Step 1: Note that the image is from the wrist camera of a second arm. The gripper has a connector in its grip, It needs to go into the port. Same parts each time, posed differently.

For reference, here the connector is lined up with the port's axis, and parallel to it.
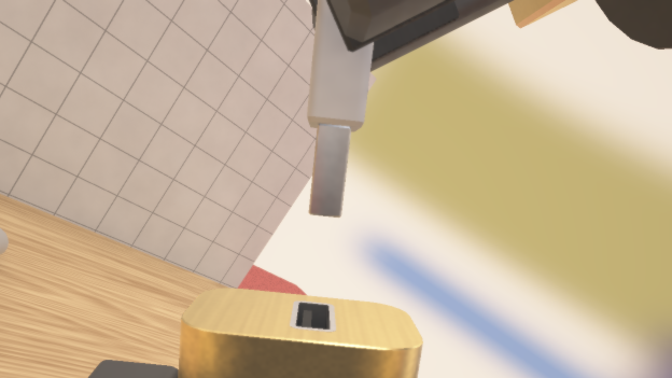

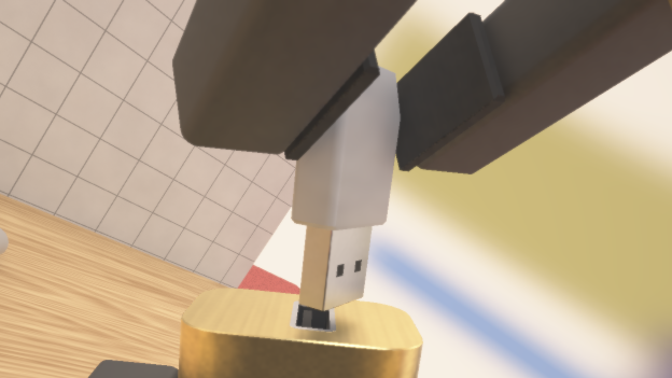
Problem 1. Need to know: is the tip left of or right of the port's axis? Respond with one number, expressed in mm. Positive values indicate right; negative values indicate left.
3
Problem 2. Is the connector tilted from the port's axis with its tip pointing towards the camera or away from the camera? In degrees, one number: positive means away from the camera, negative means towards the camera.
0
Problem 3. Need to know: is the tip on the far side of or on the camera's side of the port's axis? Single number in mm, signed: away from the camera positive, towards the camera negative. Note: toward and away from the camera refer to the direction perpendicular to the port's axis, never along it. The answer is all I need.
0
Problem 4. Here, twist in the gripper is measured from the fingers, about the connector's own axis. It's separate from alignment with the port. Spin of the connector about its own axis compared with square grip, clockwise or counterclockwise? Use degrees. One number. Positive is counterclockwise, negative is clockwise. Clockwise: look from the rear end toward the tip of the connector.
26
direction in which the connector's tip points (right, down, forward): [-0.10, 0.97, 0.22]

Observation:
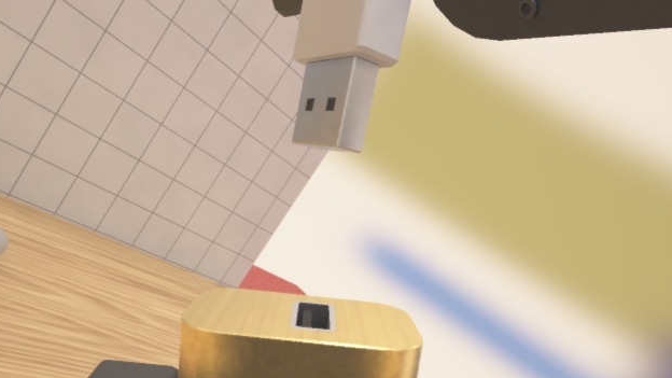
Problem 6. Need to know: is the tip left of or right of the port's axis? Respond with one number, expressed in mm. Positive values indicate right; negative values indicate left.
-1
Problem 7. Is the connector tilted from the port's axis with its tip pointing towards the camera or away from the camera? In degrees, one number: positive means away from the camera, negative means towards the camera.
-3
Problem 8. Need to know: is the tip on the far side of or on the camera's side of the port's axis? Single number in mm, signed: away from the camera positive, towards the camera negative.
2
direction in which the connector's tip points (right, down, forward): [-0.20, 0.97, 0.16]

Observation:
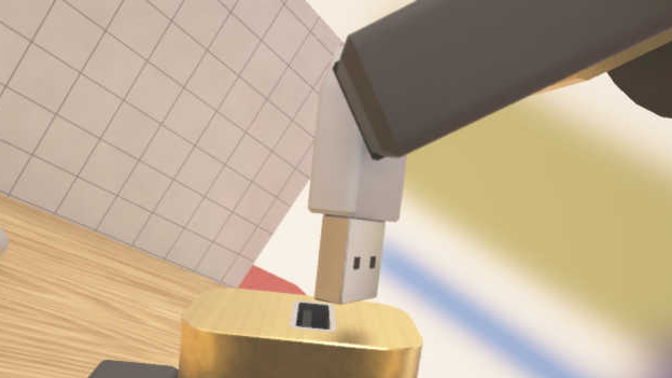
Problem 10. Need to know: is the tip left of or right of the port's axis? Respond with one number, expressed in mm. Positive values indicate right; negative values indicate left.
5
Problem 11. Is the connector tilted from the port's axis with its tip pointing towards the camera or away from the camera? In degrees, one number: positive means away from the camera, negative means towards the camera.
-7
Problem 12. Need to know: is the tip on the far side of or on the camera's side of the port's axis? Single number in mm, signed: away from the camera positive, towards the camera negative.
-2
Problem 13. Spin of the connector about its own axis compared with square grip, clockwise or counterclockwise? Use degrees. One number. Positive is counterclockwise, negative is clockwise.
-31
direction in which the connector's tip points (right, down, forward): [-0.10, 0.99, 0.10]

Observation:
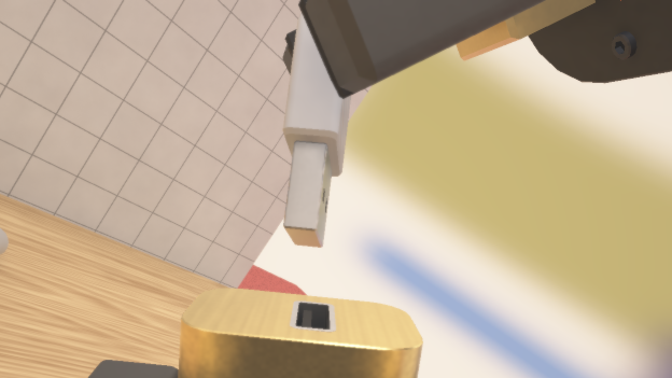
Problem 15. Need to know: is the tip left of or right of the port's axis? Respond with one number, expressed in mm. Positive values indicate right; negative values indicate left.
-2
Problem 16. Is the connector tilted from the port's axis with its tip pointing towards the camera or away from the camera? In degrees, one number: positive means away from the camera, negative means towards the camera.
-20
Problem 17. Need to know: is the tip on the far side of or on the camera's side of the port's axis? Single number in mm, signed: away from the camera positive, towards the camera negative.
-4
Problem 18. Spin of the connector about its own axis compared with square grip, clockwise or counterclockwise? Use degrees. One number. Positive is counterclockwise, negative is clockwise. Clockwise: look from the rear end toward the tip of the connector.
-16
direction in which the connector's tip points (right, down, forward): [-0.12, 0.98, -0.13]

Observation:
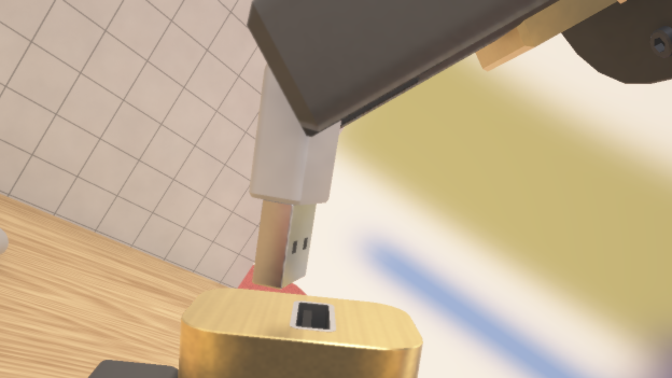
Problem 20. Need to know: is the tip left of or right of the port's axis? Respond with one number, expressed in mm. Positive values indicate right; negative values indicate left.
-6
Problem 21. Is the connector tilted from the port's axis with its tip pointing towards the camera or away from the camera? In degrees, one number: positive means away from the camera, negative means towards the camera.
-1
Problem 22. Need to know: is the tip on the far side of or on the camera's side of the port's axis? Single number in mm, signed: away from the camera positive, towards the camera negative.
0
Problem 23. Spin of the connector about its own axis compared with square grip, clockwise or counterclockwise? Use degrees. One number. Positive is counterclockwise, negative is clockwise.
-15
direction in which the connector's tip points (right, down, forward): [-0.15, 0.97, 0.19]

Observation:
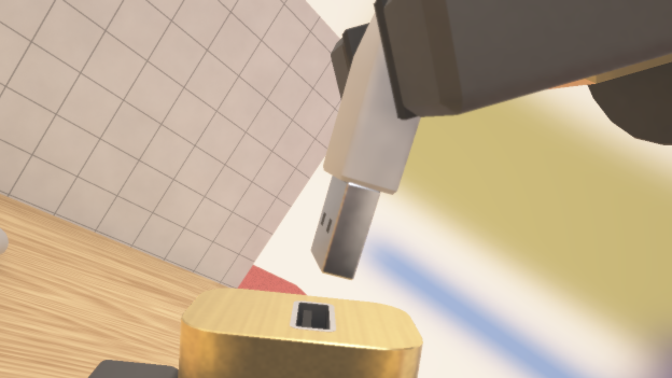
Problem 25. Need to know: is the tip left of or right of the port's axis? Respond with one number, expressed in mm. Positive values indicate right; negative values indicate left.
2
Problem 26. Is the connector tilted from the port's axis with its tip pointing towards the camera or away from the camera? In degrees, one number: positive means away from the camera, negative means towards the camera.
0
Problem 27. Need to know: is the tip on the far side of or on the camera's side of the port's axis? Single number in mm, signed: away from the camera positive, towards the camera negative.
-5
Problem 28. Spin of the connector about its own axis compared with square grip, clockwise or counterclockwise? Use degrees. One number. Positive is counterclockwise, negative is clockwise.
0
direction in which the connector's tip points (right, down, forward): [-0.28, 0.93, 0.23]

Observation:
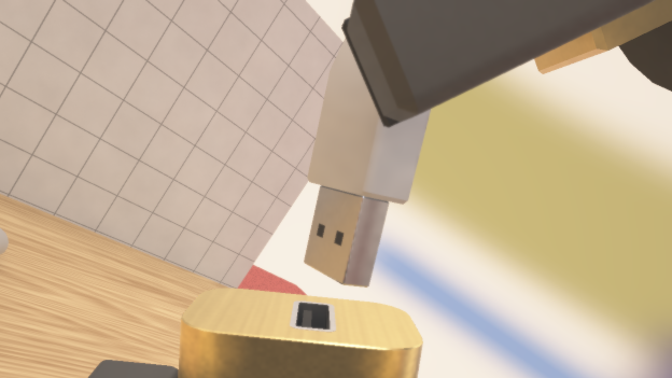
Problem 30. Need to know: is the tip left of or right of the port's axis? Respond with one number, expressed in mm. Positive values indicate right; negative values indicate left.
2
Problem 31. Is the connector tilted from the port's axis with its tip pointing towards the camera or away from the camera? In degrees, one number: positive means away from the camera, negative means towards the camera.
-2
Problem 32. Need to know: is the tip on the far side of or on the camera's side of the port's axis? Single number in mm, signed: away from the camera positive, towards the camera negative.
-3
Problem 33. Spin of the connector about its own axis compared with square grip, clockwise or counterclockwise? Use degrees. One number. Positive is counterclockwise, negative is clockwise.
28
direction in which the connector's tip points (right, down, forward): [-0.21, 0.96, 0.18]
